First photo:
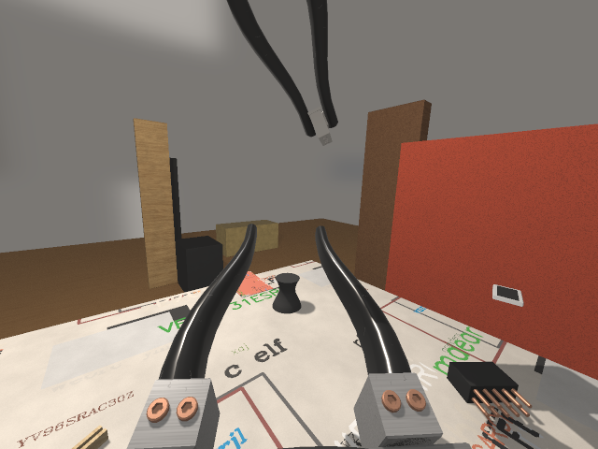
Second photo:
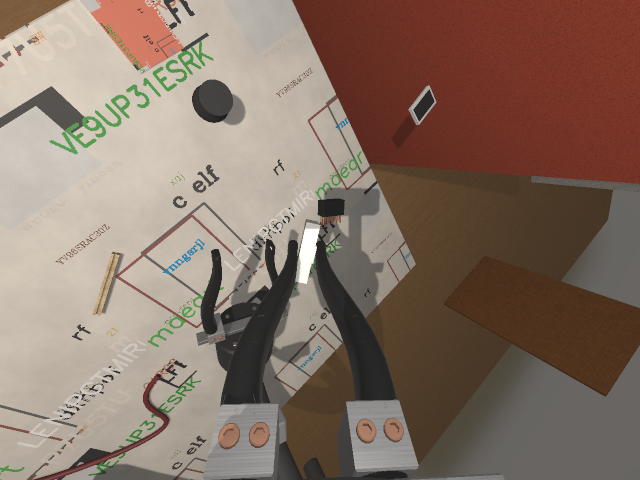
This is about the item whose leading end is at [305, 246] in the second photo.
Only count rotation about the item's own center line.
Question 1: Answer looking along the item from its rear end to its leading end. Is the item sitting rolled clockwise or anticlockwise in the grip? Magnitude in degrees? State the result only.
10° clockwise
